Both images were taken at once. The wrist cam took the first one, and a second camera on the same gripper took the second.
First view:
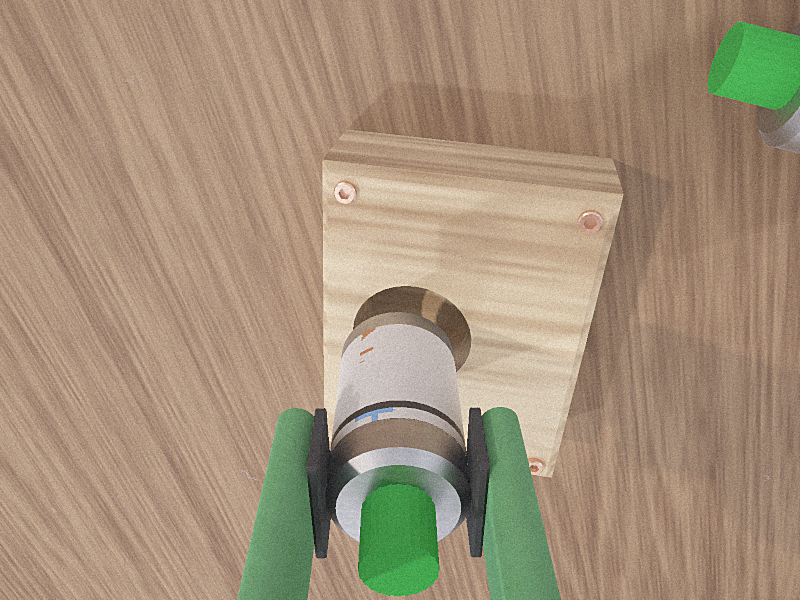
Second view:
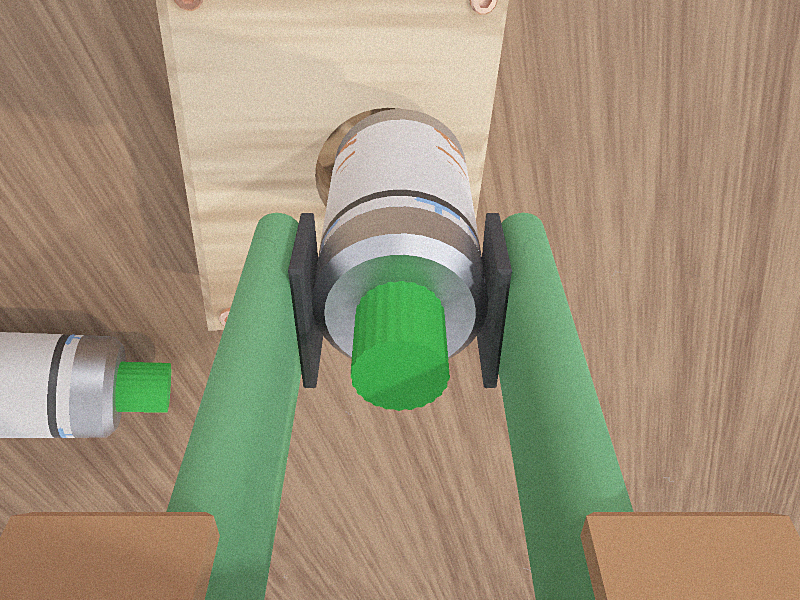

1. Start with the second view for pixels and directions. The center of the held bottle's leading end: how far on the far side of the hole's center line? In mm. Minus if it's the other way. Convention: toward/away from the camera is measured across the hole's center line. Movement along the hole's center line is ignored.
-1.9
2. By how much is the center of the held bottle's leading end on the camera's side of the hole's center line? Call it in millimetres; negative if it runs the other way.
1.9
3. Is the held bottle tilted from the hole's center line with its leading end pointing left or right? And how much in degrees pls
Right, 10°
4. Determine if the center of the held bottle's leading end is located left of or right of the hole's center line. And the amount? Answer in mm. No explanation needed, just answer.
Right, 3.4 mm
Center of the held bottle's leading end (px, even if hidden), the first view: (397, 354)
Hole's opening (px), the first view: (411, 337)
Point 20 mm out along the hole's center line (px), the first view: (396, 392)
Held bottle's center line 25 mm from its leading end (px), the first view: (398, 428)
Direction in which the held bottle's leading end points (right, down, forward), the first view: [-0.01, -0.52, 0.85]
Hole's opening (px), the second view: (384, 174)
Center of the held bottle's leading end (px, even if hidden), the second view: (400, 167)
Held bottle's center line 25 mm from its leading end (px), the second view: (400, 237)
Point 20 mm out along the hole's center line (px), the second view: (401, 226)
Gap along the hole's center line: 3.1 mm
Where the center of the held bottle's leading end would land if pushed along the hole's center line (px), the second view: (397, 160)
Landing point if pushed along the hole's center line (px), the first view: (399, 346)
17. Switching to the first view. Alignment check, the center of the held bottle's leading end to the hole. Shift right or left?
Right
